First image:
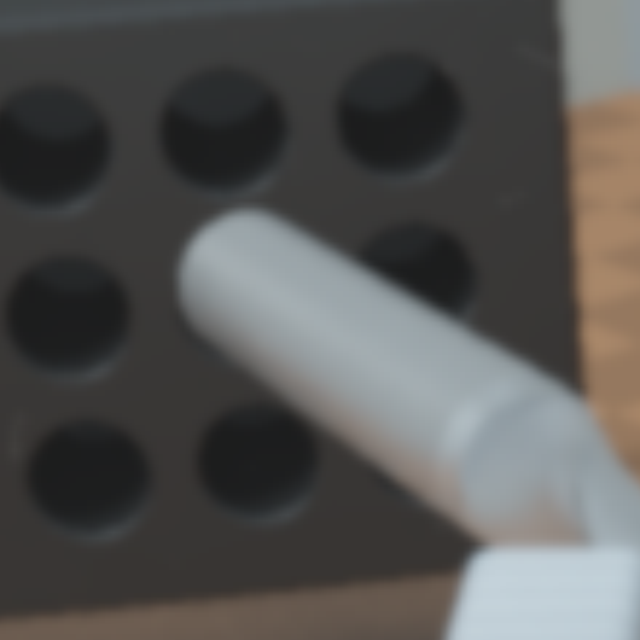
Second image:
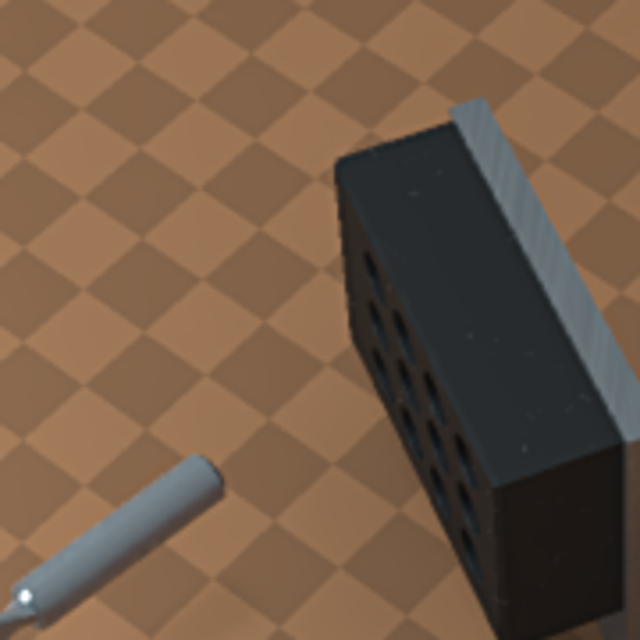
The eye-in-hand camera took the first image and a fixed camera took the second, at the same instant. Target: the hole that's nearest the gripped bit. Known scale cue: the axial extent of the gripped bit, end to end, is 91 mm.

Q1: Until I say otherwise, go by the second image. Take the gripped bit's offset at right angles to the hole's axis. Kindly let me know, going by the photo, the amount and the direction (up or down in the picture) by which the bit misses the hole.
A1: Up, 1 mm
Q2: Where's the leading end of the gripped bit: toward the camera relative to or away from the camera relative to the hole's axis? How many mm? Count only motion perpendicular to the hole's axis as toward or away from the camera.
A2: Toward, 1 mm
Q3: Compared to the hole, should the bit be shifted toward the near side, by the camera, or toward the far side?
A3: Toward the far side, 1 mm.
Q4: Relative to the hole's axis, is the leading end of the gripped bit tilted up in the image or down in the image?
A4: Up
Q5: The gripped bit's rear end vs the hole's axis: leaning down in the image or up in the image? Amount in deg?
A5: Down, 16 deg
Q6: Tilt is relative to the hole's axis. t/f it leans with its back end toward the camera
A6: true
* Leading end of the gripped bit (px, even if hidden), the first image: (239, 277)
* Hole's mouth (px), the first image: (224, 134)
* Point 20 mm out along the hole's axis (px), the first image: (231, 203)
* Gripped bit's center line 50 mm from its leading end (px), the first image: (604, 516)
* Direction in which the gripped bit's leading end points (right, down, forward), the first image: [-0.57, -0.14, 0.81]
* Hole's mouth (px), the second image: (434, 399)
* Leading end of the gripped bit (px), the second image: (211, 473)
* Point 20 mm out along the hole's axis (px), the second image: (329, 436)
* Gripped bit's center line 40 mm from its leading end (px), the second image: (29, 607)
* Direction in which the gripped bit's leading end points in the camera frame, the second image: [0.71, -0.53, 0.46]
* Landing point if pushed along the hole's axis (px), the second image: (434, 395)
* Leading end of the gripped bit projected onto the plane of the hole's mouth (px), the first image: (222, 118)
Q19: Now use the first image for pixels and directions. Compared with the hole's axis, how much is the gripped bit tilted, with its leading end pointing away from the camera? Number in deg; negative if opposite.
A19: 0
